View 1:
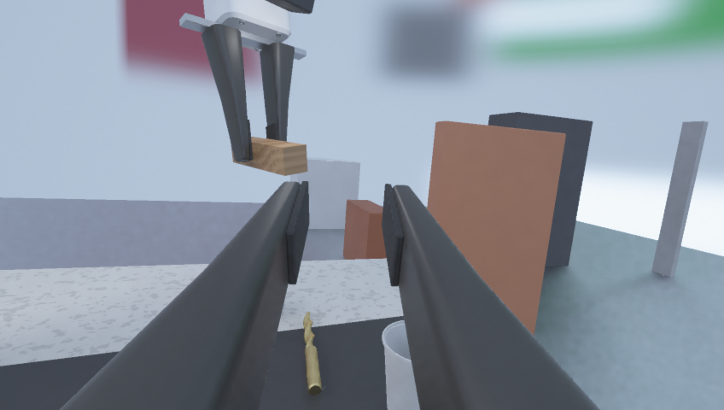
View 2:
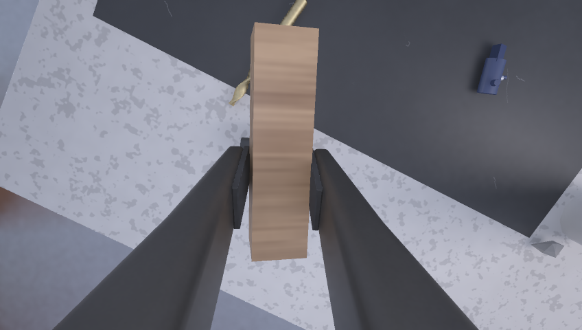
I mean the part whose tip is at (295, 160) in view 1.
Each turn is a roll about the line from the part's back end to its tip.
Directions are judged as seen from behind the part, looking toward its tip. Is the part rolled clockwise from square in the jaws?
Yes
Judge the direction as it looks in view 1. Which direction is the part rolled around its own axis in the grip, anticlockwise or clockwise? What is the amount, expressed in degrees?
9.2° anticlockwise
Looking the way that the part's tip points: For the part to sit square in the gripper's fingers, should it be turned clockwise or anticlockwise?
Anticlockwise
